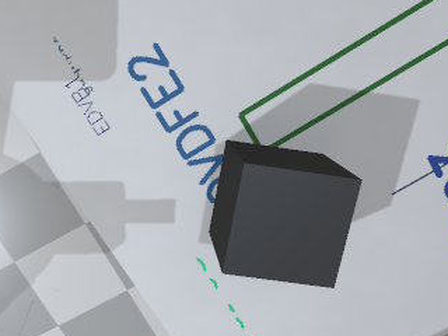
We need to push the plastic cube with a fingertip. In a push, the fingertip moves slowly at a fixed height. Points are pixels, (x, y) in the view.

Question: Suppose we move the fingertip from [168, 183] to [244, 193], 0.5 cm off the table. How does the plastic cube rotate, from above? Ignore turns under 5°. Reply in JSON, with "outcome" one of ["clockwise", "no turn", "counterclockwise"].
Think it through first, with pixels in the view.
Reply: In the view, it goes mostly right.
The center of mass is at [276, 209]. Projected to the push's height, it's at [266, 196].
The push's line passes through the center of mass.
Pushing right, through the center of mass, slides it with almost no turn.
Answer: {"outcome": "no turn"}
